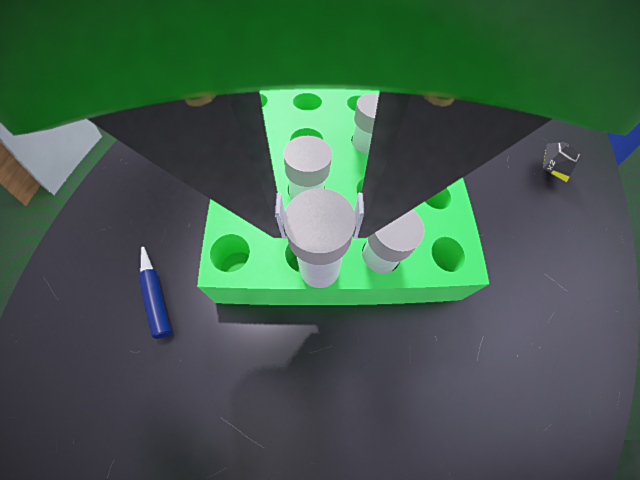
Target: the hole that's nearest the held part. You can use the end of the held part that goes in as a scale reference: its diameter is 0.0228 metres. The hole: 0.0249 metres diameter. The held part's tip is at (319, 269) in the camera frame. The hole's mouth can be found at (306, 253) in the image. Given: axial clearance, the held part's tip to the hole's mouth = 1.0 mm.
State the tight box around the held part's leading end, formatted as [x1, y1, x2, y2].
[302, 252, 337, 286]
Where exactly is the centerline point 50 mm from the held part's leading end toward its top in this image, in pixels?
(319, 234)
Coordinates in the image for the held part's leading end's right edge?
(337, 270)
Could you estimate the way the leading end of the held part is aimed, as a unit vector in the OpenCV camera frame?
[0.00, 0.38, 0.93]
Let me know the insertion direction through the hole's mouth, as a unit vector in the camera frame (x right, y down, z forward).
[-0.06, 0.42, 0.90]
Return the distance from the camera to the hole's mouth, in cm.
17.9 cm
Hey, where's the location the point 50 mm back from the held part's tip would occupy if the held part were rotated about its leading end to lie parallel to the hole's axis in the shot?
(327, 229)
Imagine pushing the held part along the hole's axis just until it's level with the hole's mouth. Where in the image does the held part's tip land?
(319, 269)
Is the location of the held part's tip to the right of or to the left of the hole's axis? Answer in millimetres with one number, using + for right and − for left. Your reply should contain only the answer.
9.0
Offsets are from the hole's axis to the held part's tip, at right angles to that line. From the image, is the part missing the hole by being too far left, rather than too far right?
No
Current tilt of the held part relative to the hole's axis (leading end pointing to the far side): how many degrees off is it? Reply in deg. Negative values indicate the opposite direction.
3
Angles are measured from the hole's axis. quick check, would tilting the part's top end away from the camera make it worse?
no
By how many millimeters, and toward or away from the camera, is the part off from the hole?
9.0 mm toward the camera.
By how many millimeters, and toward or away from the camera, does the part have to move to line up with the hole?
9.0 mm away from the camera.
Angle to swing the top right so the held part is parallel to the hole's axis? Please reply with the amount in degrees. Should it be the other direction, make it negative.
3
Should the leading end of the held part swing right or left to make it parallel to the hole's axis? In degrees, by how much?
Left, 3°
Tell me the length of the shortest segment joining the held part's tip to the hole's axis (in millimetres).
12.7 mm
